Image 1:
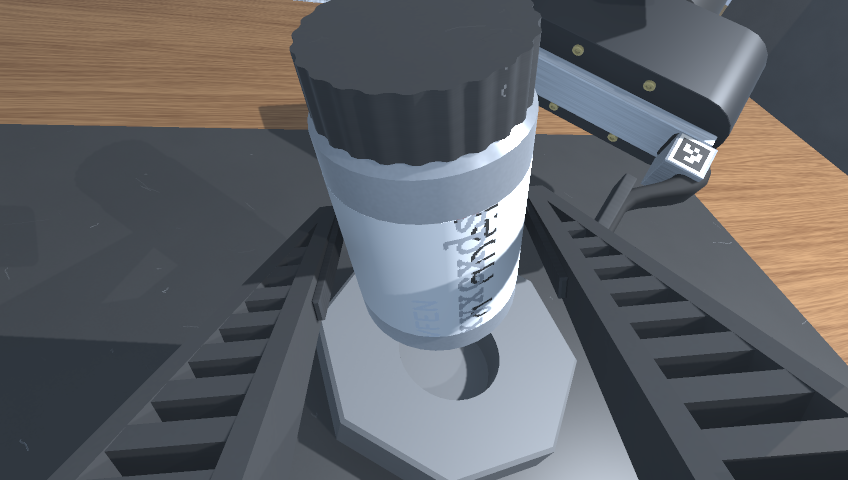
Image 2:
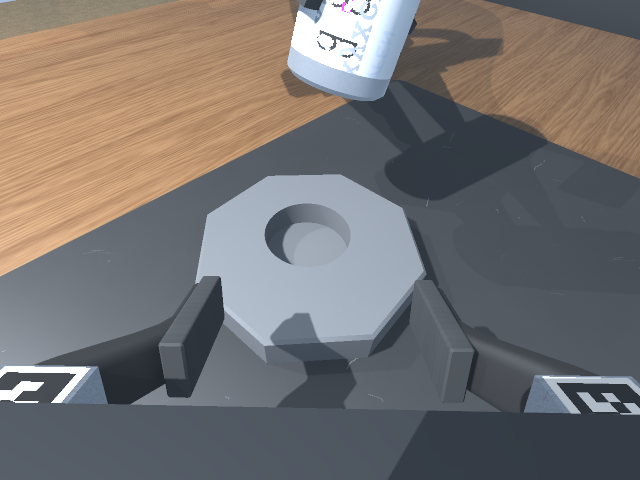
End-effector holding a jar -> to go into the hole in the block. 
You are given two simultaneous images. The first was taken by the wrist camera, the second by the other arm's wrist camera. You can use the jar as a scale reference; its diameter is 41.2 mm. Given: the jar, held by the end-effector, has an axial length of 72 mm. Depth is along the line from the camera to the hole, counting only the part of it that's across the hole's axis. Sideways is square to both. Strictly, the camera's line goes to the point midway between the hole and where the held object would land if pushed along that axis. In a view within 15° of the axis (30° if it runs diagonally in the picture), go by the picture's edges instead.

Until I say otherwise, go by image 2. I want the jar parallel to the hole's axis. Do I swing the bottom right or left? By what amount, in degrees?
Right, 13 degrees
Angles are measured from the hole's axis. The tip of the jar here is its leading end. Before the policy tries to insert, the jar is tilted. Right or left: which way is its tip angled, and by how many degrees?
Left, 13 degrees
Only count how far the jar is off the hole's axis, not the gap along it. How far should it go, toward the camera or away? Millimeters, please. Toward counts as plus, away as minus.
+25.6 mm
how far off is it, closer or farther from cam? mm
farther, 25.6 mm
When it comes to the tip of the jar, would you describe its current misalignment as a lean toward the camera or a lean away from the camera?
Toward
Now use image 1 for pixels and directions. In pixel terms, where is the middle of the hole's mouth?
[449, 349]
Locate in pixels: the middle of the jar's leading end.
[438, 285]
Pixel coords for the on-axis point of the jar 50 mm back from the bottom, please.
[424, 137]
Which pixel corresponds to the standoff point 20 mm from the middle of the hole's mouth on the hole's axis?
[463, 323]
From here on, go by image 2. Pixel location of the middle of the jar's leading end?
[335, 82]
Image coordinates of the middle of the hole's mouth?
[307, 232]
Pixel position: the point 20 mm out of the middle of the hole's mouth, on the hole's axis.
[308, 202]
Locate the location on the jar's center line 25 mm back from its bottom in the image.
[355, 13]
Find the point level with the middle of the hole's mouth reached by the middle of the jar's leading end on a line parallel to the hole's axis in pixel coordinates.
[326, 198]
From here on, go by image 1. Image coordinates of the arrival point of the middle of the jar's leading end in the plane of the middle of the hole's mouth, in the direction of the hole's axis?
[397, 384]
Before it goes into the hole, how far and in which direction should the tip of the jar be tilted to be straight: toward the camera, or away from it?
9° toward the camera
